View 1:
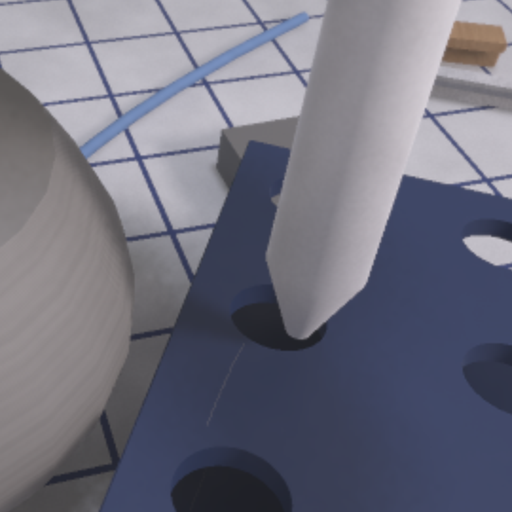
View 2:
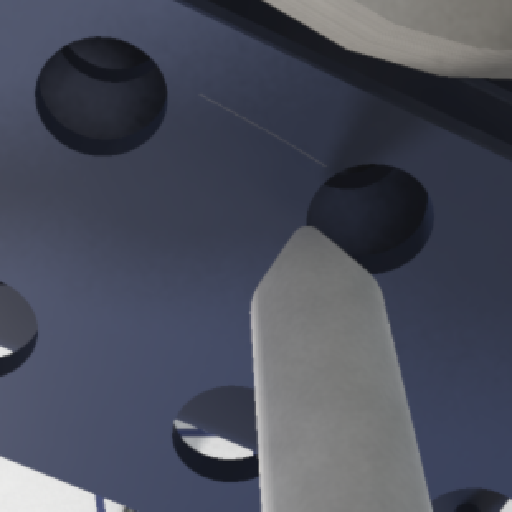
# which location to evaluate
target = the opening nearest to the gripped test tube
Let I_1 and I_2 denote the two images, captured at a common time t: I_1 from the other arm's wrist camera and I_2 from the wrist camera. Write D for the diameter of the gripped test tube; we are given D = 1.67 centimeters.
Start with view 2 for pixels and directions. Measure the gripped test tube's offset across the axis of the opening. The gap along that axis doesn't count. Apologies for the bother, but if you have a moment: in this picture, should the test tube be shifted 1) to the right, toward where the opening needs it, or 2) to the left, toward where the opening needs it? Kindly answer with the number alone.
1

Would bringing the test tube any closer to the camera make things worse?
Yes

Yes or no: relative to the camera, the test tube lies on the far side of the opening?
No
